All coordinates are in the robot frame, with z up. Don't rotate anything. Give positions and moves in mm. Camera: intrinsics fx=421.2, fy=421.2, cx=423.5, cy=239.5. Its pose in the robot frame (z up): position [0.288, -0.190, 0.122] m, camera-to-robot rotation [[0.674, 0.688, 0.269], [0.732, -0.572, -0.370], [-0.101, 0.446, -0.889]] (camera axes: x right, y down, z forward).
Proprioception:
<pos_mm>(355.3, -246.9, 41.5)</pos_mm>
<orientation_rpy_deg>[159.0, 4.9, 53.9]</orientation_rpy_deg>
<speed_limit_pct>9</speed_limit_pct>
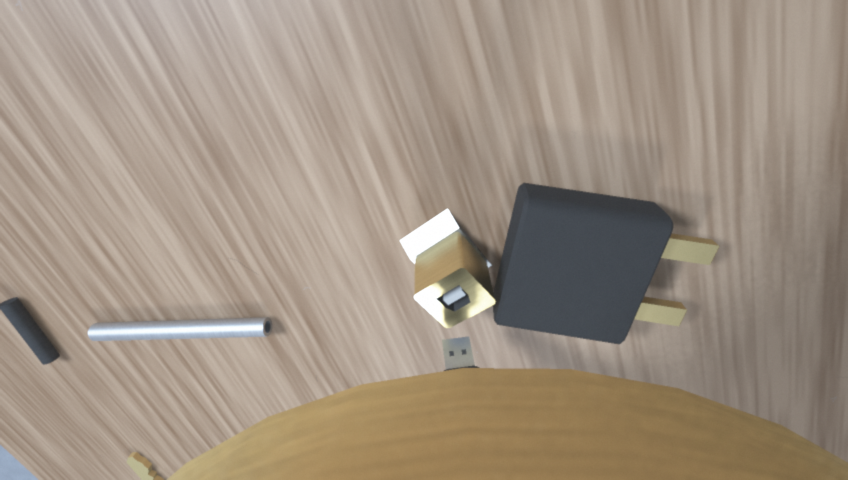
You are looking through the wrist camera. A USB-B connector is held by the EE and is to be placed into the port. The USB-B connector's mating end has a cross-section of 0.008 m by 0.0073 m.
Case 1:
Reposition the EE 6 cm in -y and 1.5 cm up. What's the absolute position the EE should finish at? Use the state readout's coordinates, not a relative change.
(355.3, -306.9, 56.5)

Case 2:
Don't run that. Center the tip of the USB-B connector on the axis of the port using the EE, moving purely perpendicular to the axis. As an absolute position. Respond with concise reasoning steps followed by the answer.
Now at (355.3, -246.9, 41.5)
Move by (-9.6, 8.4, 1.8)
x: 355.3 - 9.6 = 345.7
y: -246.9 + 8.4 = -238.5
z: 41.5 + 1.8 = 43.3
Answer: (345.7, -238.5, 43.3)
